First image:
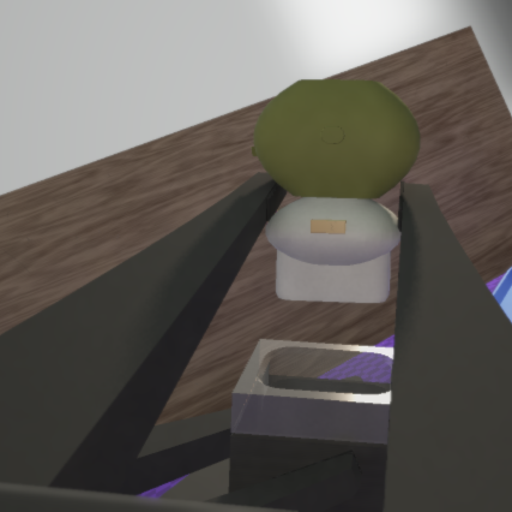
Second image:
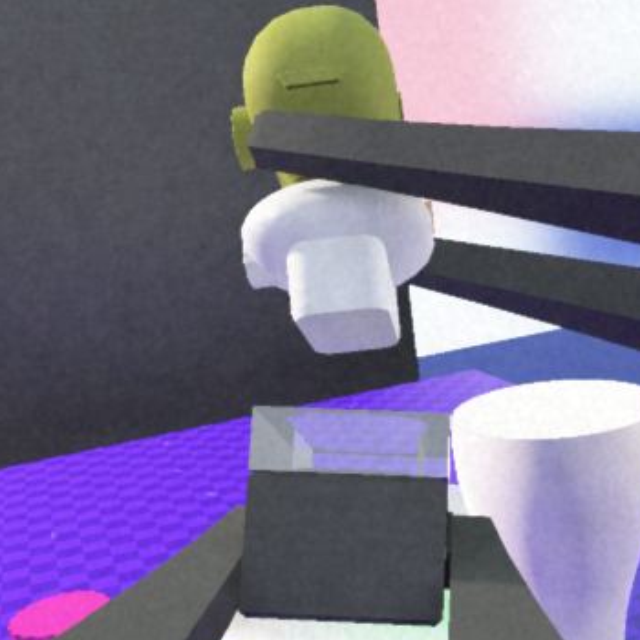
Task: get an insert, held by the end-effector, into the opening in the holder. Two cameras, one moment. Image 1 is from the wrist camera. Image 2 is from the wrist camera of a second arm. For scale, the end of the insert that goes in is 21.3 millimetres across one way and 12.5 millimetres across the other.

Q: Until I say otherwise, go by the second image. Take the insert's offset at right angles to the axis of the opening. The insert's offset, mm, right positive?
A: -2.5 mm

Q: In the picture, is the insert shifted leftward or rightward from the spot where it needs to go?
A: It's shifted leftward.

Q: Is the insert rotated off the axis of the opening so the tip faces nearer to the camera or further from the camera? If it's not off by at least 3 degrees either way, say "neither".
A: neither

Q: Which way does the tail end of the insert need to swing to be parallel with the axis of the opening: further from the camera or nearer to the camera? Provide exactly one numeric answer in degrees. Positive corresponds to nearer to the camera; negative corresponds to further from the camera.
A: -1

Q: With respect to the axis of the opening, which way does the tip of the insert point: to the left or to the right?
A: right

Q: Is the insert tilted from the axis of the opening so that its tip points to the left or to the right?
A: right
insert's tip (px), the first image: (333, 295)
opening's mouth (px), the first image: (329, 369)
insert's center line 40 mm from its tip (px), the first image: (340, 88)
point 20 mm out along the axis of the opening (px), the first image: (334, 267)
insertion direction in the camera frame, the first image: [-0.06, 0.99, 0.12]
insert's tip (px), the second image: (349, 332)
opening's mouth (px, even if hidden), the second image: (363, 435)
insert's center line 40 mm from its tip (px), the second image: (323, 48)
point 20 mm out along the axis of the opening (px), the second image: (371, 288)
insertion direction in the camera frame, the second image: [-0.05, 0.99, -0.14]
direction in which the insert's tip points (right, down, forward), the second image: [0.10, 0.99, -0.11]
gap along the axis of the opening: 13.8 mm
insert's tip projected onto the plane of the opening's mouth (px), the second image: (343, 434)
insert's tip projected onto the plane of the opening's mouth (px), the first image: (330, 363)

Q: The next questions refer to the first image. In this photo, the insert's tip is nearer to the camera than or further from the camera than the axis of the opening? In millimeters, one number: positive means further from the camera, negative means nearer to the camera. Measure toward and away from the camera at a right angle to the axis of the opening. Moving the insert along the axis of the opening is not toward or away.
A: 2.6

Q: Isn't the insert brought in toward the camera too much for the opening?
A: No

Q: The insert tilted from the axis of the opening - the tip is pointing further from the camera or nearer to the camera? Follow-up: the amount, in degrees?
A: nearer, 8 degrees

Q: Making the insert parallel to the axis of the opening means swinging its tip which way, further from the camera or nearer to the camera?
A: further
